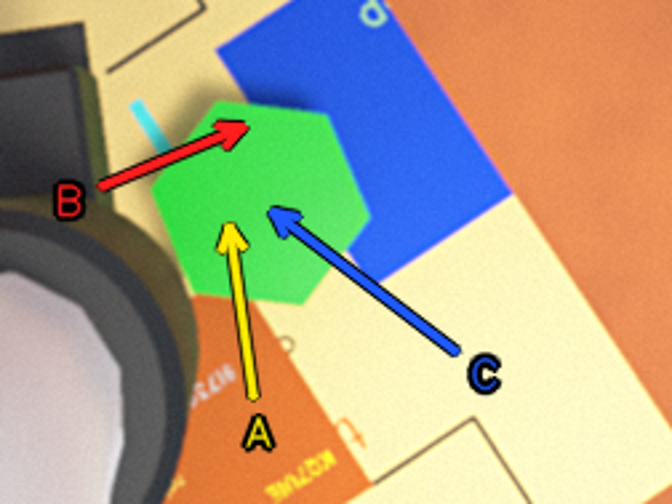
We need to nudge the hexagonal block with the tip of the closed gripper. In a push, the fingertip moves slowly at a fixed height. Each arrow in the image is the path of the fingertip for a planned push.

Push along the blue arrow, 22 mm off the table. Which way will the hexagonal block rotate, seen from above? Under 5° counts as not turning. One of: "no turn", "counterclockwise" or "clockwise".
no turn
